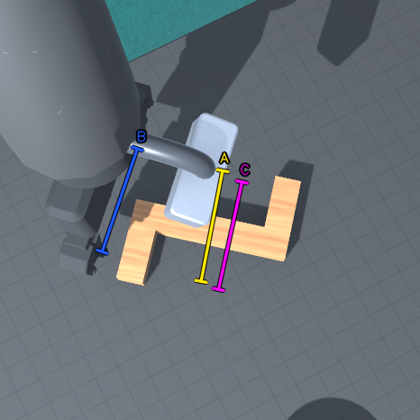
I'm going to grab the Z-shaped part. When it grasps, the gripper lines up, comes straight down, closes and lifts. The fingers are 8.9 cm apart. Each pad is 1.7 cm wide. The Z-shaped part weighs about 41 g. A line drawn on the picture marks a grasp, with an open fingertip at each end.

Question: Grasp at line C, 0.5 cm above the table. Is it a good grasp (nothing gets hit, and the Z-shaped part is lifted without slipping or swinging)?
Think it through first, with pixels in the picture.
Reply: Open fingertips: [218, 289] and [242, 181]
Way in: clear.
The fingers overlap it by 1.1 cm from their tips.
Width at the pads: 2.0 cm
Once gripped, the pads press on it head-on.
Weight: about 41 g
Center of mass: [210, 230], 1.6 cm horizontally from the middle of where it's gripped
The pads can hold that.
Answer: Yes
